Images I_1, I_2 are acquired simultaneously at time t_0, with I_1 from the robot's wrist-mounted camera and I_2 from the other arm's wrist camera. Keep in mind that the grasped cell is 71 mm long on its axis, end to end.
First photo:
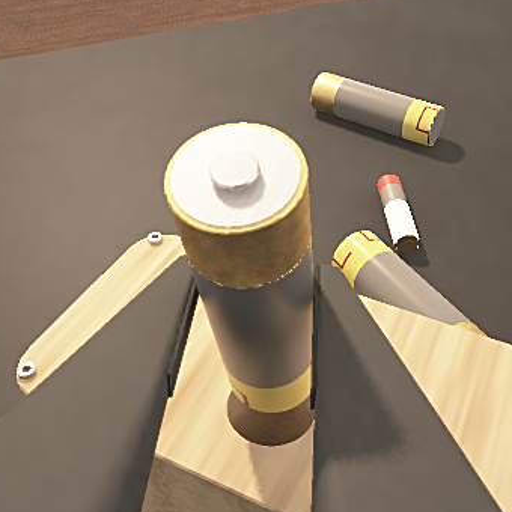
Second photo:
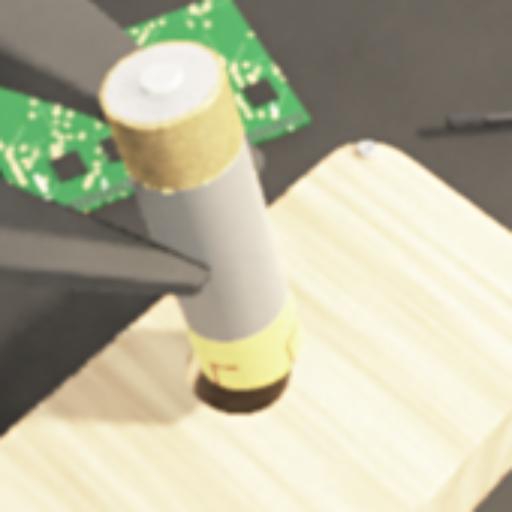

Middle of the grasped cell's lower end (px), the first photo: (273, 369)
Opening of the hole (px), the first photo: (271, 406)
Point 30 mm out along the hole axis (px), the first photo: (272, 320)
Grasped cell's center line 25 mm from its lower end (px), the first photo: (263, 318)
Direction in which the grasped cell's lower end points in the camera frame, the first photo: [0.08, 0.58, 0.81]
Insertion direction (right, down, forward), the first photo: [-0.01, 0.78, 0.63]
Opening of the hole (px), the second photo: (239, 368)
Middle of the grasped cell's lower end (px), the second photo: (250, 345)
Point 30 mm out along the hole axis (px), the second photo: (241, 291)
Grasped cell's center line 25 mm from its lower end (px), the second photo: (222, 262)
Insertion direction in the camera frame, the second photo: [-0.05, 0.61, 0.79]
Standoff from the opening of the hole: 11.1 mm
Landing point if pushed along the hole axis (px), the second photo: (249, 372)
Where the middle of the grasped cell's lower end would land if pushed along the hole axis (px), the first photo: (272, 398)
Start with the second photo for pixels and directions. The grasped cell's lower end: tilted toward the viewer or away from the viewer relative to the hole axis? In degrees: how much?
10 degrees toward
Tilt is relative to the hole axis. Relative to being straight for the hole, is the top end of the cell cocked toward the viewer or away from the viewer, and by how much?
Away from the viewer, 10°
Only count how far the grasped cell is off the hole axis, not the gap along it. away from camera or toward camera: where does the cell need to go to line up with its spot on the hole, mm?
away from camera, 1.0 mm
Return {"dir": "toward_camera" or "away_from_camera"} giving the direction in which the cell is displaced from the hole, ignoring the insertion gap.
{"dir": "toward_camera"}
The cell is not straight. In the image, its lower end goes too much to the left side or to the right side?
right
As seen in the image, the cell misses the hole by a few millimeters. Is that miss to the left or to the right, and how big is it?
To the right, 2.1 mm
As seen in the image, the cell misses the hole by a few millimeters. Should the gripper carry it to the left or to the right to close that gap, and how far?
To the left, 2.1 mm
